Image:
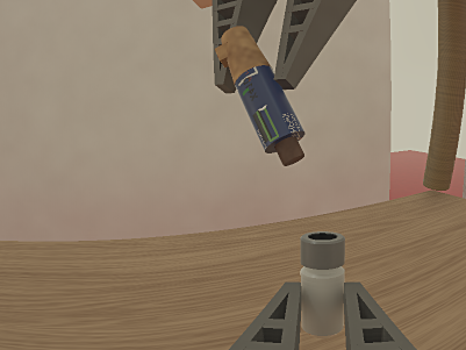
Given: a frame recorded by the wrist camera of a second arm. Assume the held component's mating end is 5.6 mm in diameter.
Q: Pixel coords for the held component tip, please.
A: (294, 160)
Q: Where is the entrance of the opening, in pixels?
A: (322, 236)
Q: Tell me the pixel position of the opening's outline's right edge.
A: (336, 236)
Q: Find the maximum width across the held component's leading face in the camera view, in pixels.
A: 24 px
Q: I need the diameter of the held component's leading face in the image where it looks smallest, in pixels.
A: 5 px
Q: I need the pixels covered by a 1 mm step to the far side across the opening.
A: 1.2
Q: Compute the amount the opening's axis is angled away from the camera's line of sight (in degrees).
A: 75°
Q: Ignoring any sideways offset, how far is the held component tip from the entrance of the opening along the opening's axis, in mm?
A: 15.9 mm
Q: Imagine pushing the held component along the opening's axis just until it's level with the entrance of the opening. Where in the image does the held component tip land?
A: (294, 228)
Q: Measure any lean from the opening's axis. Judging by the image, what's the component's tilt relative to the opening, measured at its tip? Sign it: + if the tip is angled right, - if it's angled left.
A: 27°
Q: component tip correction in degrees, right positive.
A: -27
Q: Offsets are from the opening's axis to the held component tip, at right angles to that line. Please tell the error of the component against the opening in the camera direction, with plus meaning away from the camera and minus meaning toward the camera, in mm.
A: +7.7 mm
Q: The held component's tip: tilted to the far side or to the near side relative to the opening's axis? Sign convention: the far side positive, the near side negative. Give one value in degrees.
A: -15
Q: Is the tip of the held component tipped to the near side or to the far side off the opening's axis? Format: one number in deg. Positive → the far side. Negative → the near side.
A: -15
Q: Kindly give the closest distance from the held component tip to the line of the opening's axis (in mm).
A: 9.8 mm
